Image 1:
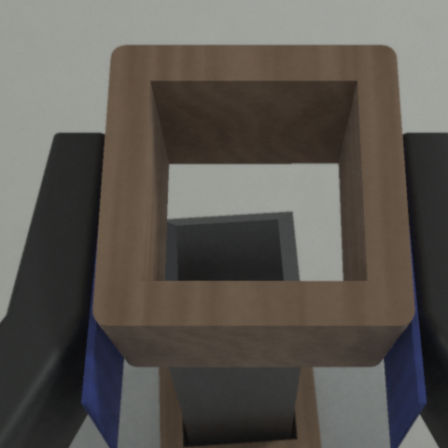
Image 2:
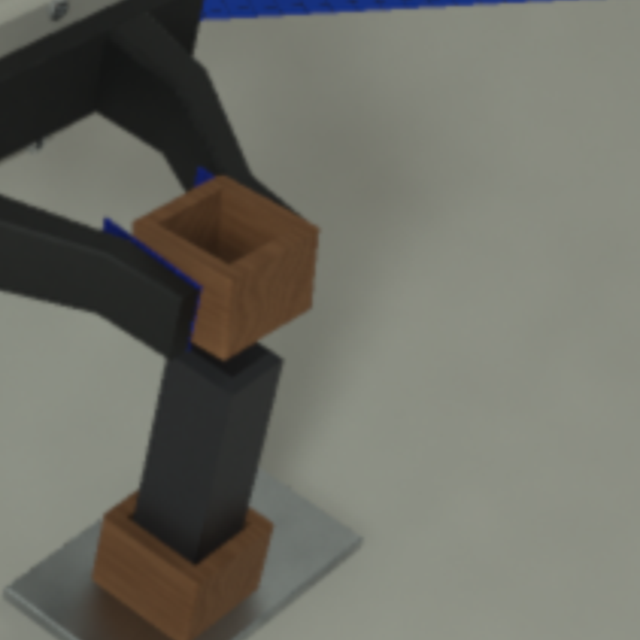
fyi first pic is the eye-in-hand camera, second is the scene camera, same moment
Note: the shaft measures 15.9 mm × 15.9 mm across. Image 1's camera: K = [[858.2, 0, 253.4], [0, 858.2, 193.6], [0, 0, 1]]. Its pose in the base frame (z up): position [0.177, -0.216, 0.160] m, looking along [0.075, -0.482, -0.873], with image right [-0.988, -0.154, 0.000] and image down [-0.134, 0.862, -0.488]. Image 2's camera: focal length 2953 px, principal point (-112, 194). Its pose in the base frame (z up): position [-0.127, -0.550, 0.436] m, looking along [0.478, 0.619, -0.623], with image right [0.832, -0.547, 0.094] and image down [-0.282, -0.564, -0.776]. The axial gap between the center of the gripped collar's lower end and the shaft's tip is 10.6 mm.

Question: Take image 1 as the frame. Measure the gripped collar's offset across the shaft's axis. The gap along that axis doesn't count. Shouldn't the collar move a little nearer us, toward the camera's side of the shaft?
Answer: No
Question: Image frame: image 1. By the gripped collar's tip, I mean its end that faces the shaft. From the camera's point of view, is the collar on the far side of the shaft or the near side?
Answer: The near side
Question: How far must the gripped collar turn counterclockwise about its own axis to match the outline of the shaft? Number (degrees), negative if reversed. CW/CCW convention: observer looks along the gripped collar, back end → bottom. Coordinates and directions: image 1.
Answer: 4.0
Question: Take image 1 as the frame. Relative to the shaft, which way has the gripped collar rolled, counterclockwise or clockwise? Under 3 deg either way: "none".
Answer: Clockwise
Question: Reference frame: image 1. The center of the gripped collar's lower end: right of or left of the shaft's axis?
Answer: Right
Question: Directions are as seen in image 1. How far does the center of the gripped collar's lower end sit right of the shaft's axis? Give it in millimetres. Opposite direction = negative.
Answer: 3
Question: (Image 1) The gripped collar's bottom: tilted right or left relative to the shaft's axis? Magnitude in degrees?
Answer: Right, 0.3 deg
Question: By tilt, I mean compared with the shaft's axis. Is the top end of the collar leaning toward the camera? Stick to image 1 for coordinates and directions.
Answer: Yes
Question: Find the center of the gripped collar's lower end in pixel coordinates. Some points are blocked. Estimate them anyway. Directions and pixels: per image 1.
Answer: (253, 244)
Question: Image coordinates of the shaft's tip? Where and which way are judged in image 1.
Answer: (230, 268)
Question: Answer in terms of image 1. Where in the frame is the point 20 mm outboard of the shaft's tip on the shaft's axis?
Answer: (225, 180)
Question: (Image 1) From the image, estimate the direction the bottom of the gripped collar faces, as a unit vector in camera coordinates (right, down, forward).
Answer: [0.00, 0.37, 0.93]
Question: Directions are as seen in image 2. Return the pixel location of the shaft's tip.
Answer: (227, 347)
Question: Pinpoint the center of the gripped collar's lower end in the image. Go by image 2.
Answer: (219, 305)
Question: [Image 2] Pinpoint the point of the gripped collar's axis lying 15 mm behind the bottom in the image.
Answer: (224, 239)
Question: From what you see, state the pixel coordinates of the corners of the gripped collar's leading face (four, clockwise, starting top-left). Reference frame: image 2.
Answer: (124, 302), (214, 252), (314, 308), (224, 361)
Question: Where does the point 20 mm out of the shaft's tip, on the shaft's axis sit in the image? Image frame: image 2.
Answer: (245, 267)
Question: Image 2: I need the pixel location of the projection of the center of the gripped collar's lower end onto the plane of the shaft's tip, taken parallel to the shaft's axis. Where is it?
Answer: (210, 347)
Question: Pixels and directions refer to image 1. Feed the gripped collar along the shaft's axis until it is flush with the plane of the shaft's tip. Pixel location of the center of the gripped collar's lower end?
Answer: (253, 285)
